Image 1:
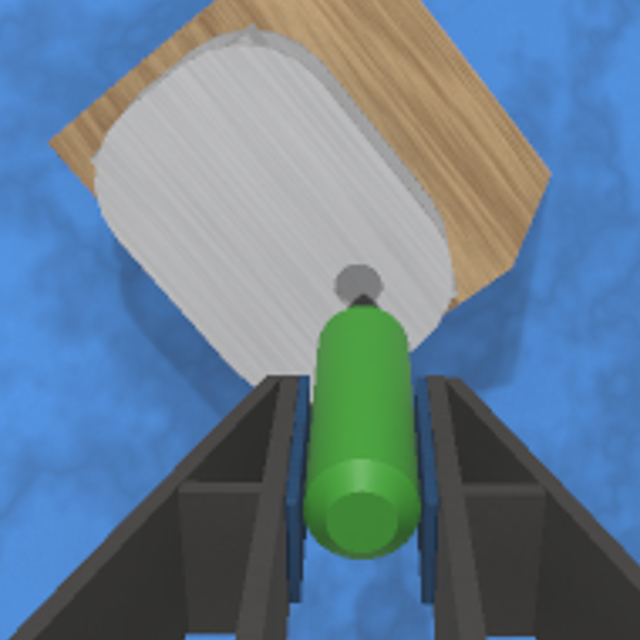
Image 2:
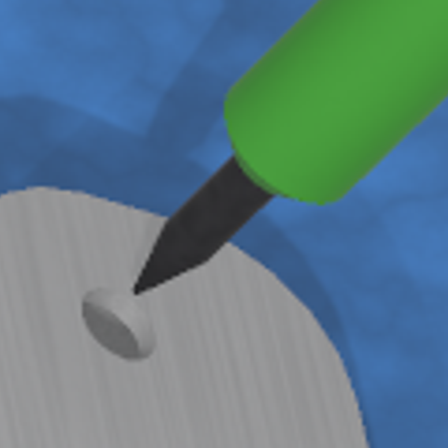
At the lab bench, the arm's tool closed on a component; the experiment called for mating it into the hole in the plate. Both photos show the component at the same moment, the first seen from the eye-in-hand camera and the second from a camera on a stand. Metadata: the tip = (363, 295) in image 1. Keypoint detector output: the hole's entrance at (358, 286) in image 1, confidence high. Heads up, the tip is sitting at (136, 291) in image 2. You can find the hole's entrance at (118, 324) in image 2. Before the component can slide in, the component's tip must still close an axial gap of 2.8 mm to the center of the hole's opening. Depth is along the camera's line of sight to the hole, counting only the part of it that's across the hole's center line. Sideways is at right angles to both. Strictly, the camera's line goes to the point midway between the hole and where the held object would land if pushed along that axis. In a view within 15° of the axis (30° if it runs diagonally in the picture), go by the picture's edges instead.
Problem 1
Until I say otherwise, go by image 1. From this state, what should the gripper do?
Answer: It's lined up and straight, so guide it straight in.
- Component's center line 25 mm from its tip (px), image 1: (363, 379)
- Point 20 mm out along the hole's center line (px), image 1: (356, 348)
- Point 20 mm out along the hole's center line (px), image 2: (300, 144)
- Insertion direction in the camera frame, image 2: [-0.44, 0.52, 0.73]
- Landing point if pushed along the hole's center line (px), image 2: (111, 316)
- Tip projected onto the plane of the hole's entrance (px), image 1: (363, 287)
